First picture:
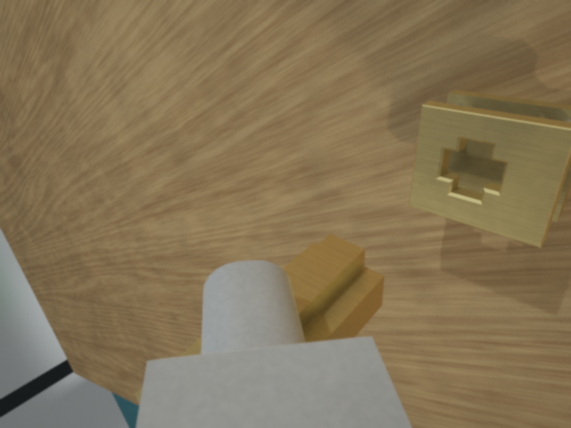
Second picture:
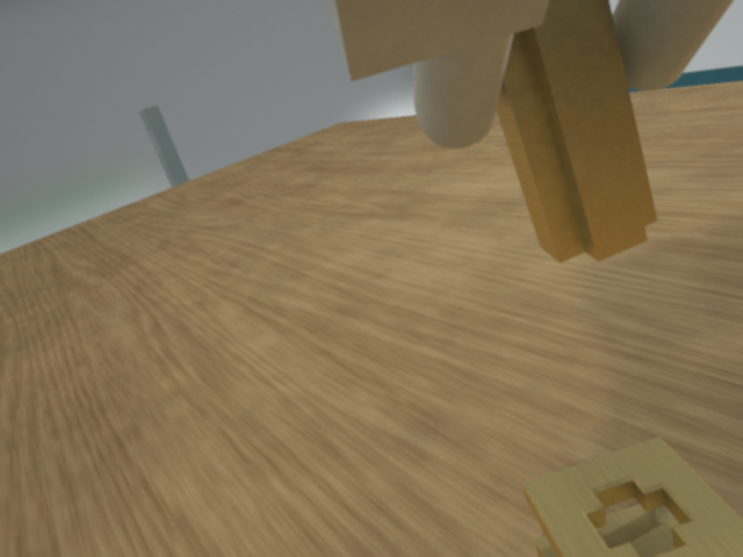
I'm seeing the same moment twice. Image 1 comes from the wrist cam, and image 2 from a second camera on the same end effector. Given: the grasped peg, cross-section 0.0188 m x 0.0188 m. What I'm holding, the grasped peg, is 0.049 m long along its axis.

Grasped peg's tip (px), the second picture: [596, 234]
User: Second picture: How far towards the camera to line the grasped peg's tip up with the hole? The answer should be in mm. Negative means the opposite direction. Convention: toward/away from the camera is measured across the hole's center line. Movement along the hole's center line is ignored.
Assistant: 0
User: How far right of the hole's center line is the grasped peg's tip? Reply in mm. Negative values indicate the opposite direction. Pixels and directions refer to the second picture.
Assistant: -1
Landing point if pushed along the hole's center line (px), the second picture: [632, 515]
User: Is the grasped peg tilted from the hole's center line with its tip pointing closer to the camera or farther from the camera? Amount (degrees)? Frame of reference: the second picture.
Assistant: Farther, 3 degrees
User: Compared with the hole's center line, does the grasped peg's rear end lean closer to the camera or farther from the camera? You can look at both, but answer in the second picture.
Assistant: Closer
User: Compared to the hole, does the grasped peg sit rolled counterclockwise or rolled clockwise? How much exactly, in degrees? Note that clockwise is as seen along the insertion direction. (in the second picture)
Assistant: Clockwise, 2 degrees
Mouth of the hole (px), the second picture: [636, 514]
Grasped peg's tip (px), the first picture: [346, 272]
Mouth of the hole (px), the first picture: [469, 170]
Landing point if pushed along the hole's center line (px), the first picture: [468, 173]
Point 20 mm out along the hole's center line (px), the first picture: [445, 190]
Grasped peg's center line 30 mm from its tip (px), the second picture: [553, 78]
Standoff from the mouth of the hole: 73 mm
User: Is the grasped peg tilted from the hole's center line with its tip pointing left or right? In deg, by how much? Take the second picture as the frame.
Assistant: Right, 7 degrees
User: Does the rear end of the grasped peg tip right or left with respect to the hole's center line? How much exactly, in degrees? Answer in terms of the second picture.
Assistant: Left, 7 degrees
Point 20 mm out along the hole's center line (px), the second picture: [628, 450]
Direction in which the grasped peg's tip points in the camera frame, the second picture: [0.39, 0.84, 0.38]
